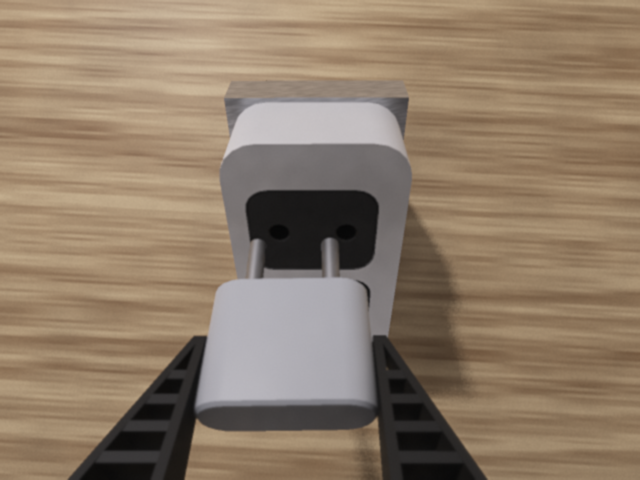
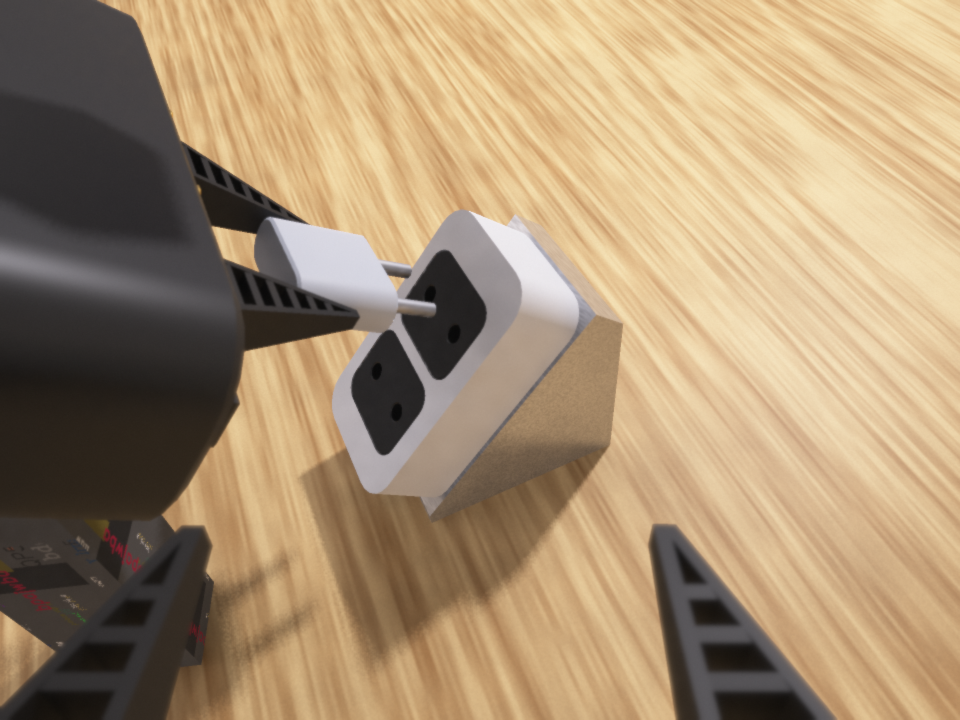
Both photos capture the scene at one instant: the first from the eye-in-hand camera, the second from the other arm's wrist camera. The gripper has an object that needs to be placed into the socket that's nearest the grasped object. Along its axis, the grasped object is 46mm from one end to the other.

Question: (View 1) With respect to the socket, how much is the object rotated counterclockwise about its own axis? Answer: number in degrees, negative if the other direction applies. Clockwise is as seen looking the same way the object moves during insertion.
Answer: +1
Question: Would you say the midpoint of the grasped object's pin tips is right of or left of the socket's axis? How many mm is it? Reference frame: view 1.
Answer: 5 mm left
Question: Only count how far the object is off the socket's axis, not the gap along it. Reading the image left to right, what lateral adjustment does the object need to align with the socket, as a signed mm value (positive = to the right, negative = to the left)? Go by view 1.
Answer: +5 mm
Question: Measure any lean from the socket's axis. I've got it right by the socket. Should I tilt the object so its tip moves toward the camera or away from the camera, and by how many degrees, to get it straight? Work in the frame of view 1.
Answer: Tip away from the camera, 7°
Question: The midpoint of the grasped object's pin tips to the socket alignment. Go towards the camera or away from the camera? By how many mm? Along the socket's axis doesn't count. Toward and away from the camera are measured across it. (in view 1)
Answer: 3 mm away
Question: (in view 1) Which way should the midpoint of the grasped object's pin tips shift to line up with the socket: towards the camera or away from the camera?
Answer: away
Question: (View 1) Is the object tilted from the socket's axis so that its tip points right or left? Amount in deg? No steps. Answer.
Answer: 1° left
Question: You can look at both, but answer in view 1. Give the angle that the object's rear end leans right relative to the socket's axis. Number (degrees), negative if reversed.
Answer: +1
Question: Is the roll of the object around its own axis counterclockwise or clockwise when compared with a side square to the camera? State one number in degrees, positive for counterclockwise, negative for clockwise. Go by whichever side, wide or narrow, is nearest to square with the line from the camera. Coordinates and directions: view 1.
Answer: +5
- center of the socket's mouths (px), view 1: [312, 233]
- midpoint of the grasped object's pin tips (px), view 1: [294, 242]
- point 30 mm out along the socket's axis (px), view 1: [309, 315]
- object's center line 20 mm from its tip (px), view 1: [291, 305]
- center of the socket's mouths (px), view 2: [440, 313]
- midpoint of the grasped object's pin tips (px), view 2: [420, 290]
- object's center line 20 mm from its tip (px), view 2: [362, 281]
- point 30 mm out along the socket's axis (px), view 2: [358, 290]
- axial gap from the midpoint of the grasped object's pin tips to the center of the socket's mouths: 8 mm
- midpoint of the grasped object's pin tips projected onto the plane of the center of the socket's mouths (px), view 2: [440, 296]
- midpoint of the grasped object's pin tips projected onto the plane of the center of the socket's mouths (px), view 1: [295, 224]
